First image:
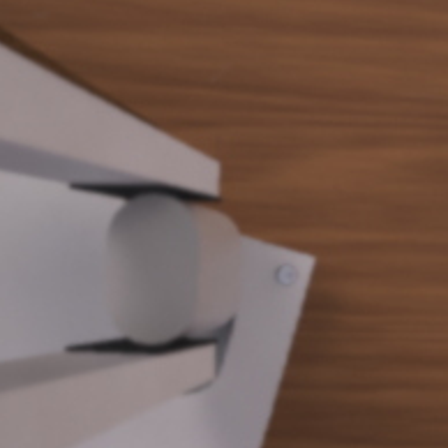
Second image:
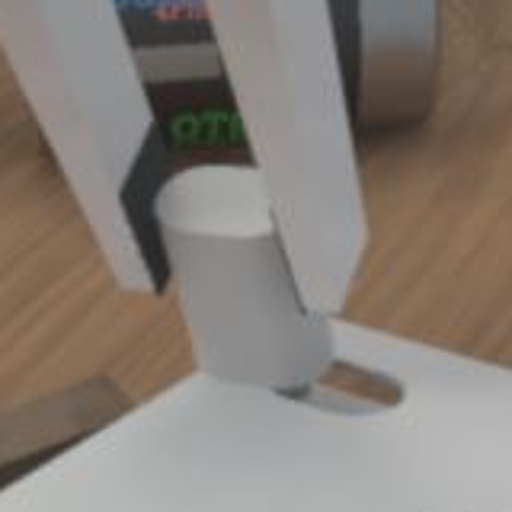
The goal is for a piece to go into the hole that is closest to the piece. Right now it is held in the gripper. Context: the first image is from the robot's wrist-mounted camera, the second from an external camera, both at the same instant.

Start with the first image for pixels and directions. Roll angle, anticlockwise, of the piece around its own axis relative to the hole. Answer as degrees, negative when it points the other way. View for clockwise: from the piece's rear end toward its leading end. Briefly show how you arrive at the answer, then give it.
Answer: Across its leading end, its midline runs from [202, 329] to [204, 210]
Matched to the hole, that would run from [186, 327] to [220, 212]
So it's rolled about 15° anticlockwise
Final answer: 15

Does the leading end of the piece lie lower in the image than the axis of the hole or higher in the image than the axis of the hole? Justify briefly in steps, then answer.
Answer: Leading end at [203, 269], hole at [189, 334]
Gap along the axis ≈ 3.1 mm
Pushed straight in, it lands at [202, 269]
Its miss has a component of 65.1 px toward the top of the picture
Scale that way ≈ 4.63 px/mm
Offset = 65.1 / 4.63 = 14.1 mm
Final answer: higher

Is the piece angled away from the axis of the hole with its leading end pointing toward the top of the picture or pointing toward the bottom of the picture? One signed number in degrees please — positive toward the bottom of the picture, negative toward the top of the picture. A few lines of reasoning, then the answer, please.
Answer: Leading end at [203, 269]
30 mm back along its center line: [161, 269]
If it were straight, that would be at [218, 275]
The difference has a component of 6.2 px toward the top of the picture
At about 5.58 px/mm, that's 6.2 / 5.58 = 1.1 mm
Its rear end leans asin(1.1 / 30) = 2° that way, so its leading end points toward the bottom of the picture
Final answer: 2

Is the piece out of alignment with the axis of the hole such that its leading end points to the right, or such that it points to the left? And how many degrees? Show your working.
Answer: Leading end at [203, 269]
30 mm back along its center line: [161, 269]
If it were straight, that would be at [218, 275]
The difference has a component of 55.9 px to the left
At about 5.62 px/mm, that's 55.9 / 5.62 = 9.9 mm
Its rear end leans asin(9.9 / 30) = 19° that way, so its leading end points to the right
Final answer: right, 19 degrees
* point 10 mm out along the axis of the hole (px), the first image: [193, 339]
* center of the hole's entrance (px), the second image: [335, 384]
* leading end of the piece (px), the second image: [265, 352]
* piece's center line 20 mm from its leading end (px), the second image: [245, 270]
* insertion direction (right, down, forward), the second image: [0.04, 0.86, 0.50]
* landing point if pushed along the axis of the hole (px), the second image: [265, 367]

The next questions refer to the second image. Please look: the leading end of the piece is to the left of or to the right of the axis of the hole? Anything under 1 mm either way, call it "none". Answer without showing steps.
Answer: left

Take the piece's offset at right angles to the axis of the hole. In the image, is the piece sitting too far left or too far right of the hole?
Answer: Left
